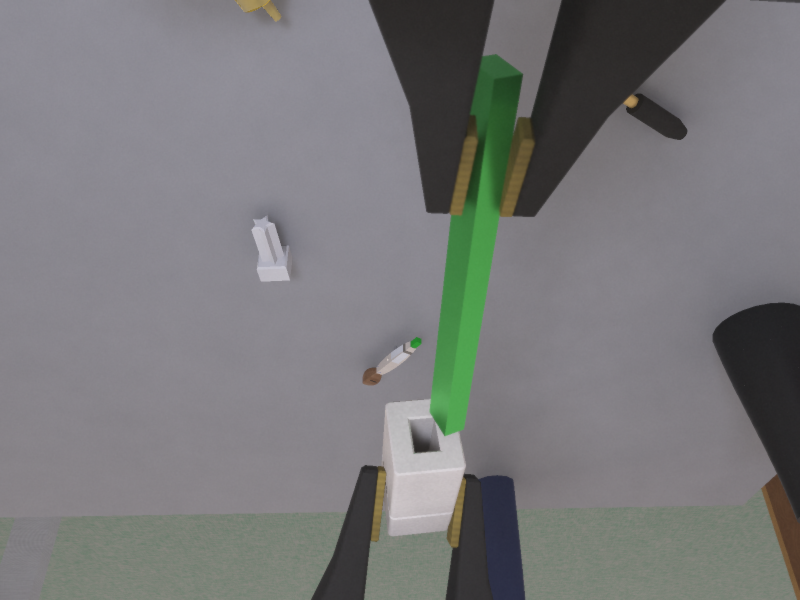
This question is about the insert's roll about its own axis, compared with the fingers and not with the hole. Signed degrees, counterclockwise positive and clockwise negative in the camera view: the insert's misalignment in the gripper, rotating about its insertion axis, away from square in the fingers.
24.2°
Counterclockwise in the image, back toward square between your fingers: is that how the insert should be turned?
No
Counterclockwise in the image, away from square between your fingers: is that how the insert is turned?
Yes
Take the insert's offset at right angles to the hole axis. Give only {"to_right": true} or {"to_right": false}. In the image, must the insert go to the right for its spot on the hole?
{"to_right": false}
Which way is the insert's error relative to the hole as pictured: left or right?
Right
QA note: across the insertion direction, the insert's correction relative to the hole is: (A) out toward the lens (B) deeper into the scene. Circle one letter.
A
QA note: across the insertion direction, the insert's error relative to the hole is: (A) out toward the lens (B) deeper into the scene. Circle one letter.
B
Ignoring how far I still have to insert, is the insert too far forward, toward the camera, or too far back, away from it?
It's too far back.
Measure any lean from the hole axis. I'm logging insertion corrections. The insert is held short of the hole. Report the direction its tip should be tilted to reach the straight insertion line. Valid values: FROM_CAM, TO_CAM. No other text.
FROM_CAM
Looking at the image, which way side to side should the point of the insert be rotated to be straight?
Left
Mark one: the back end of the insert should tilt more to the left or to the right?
right
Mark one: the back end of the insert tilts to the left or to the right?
left
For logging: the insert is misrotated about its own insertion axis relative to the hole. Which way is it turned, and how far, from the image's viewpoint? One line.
counterclockwise 17.5 degrees
